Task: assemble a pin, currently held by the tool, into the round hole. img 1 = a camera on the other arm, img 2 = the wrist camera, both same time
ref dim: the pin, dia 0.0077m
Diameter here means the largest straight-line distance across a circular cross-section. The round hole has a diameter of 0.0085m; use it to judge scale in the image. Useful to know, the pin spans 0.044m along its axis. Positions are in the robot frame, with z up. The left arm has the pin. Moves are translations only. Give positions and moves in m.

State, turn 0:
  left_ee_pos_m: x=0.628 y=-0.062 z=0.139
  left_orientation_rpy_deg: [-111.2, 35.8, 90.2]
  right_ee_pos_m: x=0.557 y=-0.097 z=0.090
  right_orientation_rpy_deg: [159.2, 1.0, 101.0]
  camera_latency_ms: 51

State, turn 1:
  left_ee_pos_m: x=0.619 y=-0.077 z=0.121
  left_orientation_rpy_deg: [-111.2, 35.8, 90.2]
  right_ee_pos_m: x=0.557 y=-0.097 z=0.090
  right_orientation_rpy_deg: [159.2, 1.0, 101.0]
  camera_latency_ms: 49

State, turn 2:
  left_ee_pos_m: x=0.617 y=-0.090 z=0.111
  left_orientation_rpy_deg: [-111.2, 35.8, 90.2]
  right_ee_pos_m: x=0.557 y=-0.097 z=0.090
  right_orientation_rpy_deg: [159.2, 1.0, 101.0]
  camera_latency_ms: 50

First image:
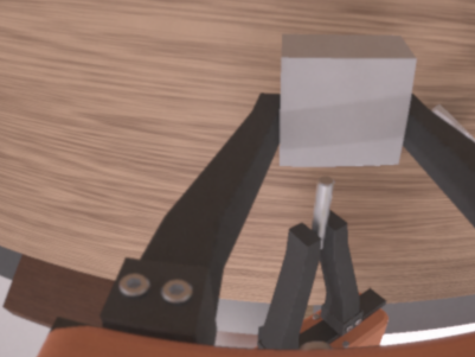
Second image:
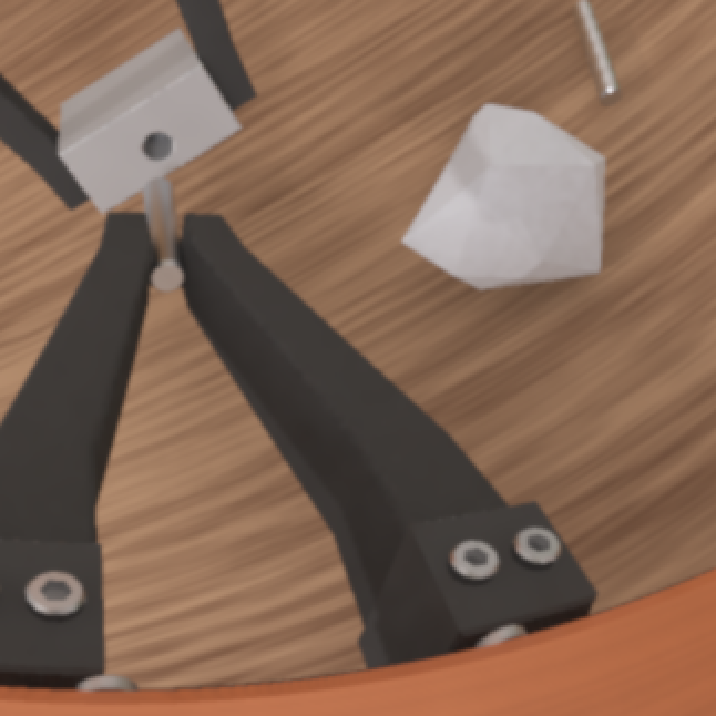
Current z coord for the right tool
0.090 m

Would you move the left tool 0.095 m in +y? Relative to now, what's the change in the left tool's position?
x=0.000 y=0.095 z=0.000
